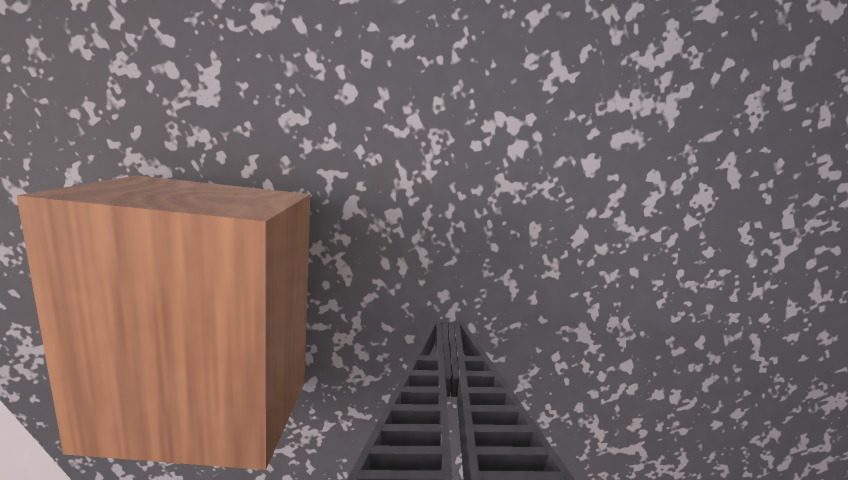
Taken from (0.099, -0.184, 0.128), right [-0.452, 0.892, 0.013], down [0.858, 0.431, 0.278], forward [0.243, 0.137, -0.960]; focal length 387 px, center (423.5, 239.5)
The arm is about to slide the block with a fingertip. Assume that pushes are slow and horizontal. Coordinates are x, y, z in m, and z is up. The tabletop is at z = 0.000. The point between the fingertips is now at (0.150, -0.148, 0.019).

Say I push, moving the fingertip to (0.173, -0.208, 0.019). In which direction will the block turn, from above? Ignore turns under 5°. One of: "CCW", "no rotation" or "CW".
no rotation

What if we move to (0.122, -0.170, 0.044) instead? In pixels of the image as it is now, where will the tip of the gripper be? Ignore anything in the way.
(430, 248)

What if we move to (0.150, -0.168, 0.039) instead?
(385, 339)

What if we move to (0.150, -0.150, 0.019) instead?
(441, 328)
